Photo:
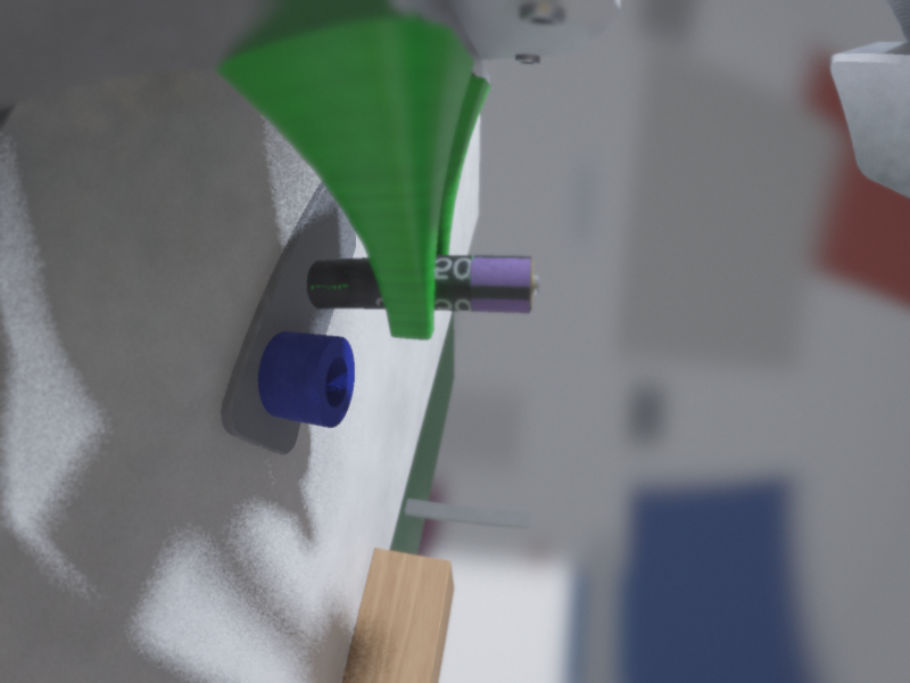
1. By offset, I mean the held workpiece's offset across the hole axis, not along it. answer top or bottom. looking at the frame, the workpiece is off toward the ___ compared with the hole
top

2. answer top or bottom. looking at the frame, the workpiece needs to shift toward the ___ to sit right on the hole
bottom

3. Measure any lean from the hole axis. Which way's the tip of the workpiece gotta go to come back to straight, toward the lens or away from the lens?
Toward

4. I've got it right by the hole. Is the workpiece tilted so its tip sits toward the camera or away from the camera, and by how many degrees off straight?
Tip away from the camera, 5°

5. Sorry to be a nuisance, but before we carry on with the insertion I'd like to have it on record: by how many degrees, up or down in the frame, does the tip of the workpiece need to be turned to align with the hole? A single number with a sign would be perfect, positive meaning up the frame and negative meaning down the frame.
+2°

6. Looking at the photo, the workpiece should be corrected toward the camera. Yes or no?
No
